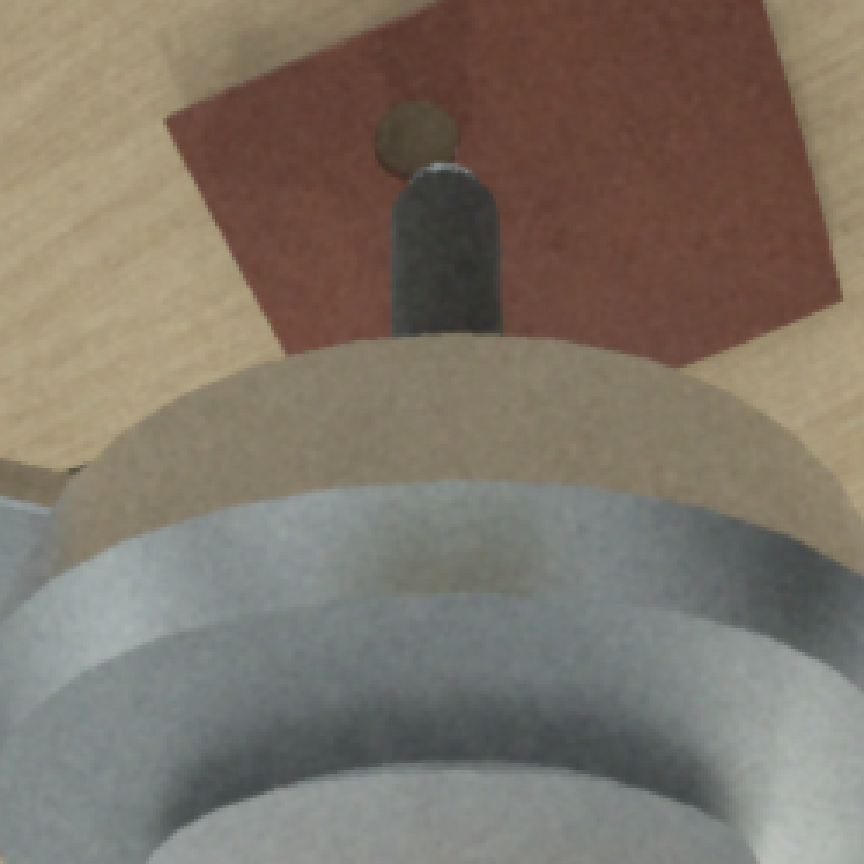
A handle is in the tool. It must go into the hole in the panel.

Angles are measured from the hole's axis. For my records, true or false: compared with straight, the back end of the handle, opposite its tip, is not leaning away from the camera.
True

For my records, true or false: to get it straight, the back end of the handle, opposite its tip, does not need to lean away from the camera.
False

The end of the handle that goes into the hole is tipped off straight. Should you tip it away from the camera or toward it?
toward

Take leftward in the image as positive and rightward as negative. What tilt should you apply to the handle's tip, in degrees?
2°

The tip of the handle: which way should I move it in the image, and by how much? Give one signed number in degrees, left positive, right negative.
2°

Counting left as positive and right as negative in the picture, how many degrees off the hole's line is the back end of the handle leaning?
2°

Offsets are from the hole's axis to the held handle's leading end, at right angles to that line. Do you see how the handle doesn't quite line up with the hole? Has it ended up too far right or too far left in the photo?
It's ended up too far right.

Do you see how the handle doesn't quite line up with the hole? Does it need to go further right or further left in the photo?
It needs to go further left.

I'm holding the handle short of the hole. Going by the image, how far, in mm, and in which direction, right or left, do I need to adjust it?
4.6 mm, left

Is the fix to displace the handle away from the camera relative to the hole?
No

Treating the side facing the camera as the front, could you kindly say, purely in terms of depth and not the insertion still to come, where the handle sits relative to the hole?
Behind it

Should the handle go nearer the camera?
Yes
